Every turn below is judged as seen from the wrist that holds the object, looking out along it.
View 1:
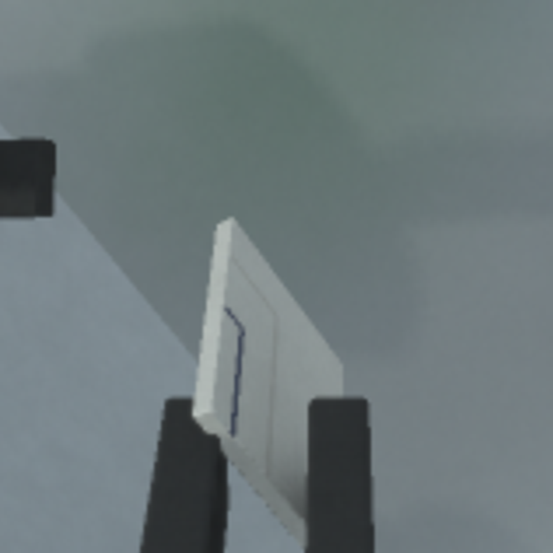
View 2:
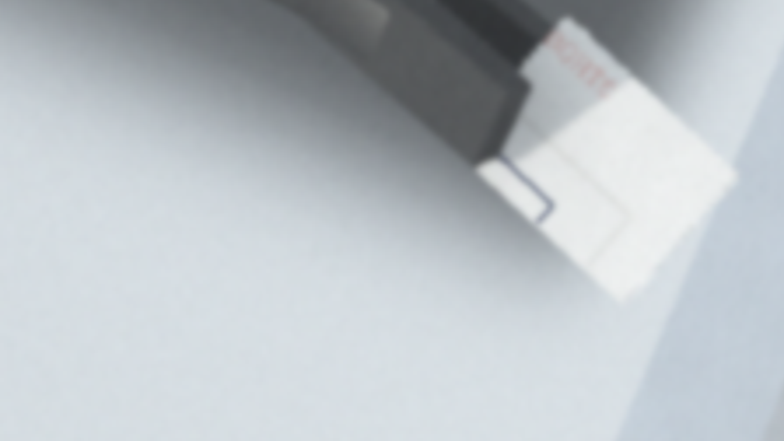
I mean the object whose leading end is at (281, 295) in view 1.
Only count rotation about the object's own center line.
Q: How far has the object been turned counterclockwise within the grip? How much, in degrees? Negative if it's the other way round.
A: 31
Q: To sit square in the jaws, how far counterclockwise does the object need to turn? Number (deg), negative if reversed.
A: -31
